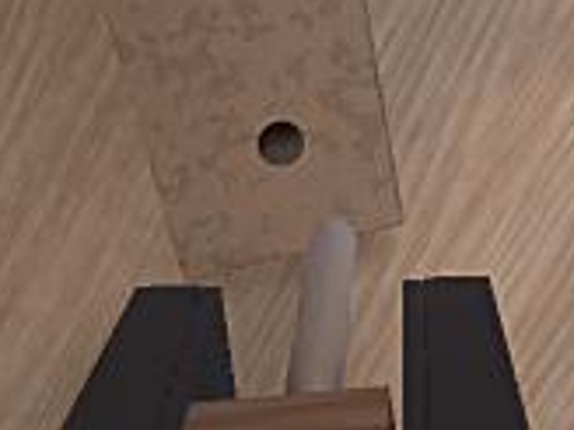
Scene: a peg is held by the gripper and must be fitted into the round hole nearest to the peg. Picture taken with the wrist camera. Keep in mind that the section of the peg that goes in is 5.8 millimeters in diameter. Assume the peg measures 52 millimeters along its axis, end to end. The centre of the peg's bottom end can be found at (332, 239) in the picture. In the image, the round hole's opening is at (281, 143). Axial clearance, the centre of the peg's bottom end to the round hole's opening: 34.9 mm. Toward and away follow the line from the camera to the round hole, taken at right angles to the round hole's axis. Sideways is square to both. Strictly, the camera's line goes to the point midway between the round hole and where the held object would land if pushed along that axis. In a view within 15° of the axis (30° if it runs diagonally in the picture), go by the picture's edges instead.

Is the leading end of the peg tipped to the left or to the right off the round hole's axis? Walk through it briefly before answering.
Leading end at (332, 239)
30 mm back along its center line: (316, 375)
If it were straight, that would be at (398, 358)
The difference has a component of 79.7 px to the left
At about 9.93 px/mm, that's 79.7 / 9.93 = 8.0 mm
Its tail end leans asin(8.0 / 30) = 15° that way, so its leading end points to the right
Final answer: Right
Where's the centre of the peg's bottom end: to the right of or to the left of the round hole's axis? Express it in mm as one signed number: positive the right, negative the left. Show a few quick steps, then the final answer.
Leading end at (332, 239), round hole at (281, 143)
Gap along the axis ≈ 34.9 mm
Pushed straight in, it lands at (279, 143)
Its miss has a component of 1.1 px to the left
Scale that way ≈ 6.77 px/mm
Offset = 1.1 / 6.77 = 0.2 mm
Final answer: -0.2
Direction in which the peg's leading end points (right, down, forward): [-0.02, -0.54, 0.84]
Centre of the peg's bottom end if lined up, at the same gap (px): (333, 239)
